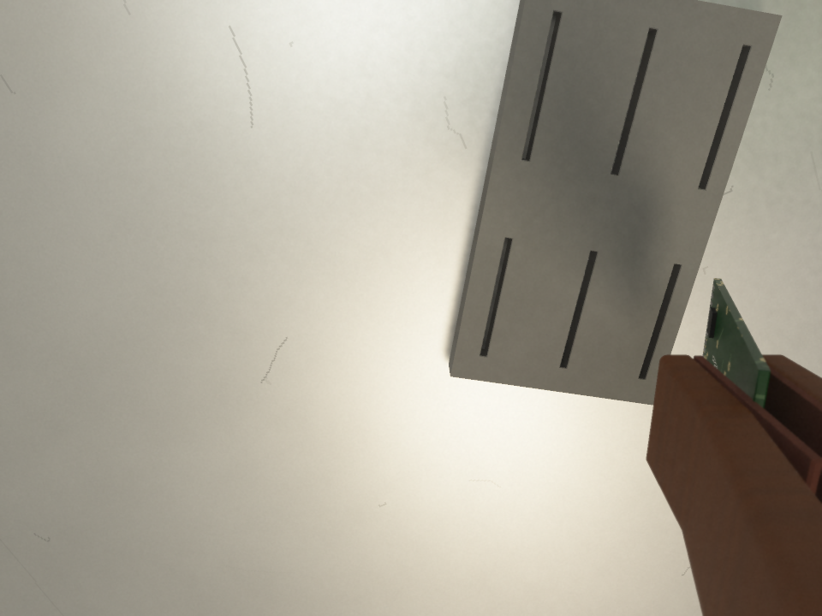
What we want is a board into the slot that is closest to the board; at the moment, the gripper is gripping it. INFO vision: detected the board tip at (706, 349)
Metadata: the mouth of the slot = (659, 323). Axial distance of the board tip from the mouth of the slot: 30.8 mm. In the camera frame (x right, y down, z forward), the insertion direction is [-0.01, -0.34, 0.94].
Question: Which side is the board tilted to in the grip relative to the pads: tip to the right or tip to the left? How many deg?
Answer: Right, 20°

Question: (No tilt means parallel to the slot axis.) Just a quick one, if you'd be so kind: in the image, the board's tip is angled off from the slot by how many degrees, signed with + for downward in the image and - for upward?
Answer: +4°

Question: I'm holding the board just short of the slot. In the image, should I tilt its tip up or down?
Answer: Up

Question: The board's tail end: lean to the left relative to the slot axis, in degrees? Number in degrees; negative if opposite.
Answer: +20

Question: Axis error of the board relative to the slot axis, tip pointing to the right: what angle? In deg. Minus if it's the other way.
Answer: +20

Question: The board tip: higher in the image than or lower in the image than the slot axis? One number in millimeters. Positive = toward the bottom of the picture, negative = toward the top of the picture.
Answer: -5

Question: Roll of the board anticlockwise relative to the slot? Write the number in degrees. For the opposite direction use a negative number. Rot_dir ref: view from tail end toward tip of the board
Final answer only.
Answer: +9

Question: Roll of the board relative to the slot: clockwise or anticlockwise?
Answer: Anticlockwise
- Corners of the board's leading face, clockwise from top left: (713, 277), (721, 278), (700, 416), (693, 415)
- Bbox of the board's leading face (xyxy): [693, 277, 721, 416]
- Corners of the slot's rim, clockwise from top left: (674, 263), (681, 265), (645, 379), (638, 378)
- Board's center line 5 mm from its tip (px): (708, 355)
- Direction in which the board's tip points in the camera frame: [0.34, -0.26, 0.90]
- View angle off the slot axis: 30°
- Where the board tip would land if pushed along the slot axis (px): (660, 308)
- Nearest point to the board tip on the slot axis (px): (705, 366)
